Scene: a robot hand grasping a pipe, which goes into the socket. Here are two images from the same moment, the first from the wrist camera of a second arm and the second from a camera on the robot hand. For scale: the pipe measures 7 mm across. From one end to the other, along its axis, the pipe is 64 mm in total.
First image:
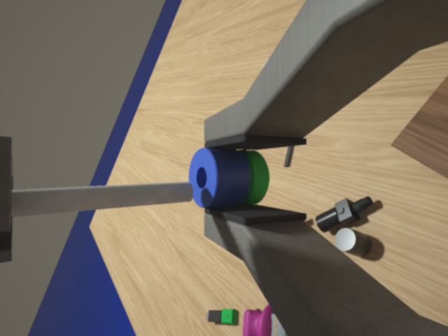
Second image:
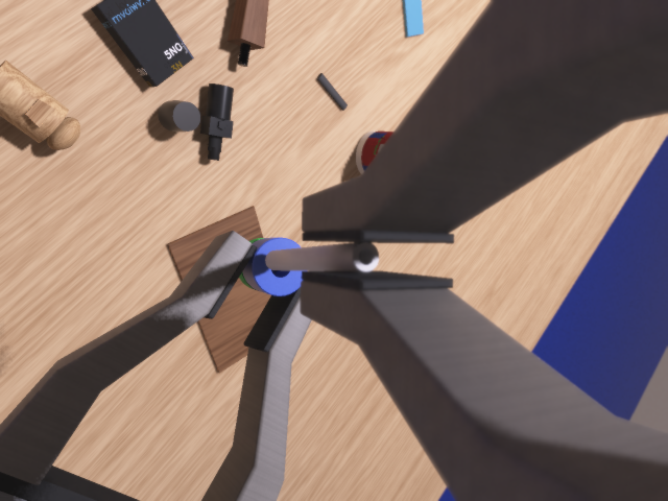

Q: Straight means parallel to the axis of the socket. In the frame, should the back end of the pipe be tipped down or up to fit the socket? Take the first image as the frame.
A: up

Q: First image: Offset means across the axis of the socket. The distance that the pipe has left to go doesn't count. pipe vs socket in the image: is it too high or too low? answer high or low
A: low

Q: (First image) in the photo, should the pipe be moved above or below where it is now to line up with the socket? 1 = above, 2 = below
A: 1

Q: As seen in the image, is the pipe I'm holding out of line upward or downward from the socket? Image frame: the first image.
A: downward

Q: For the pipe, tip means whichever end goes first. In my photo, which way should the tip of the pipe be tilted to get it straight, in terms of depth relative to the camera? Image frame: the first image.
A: Away from the camera

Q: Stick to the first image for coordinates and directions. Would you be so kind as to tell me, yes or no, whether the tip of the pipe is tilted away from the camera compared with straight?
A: No
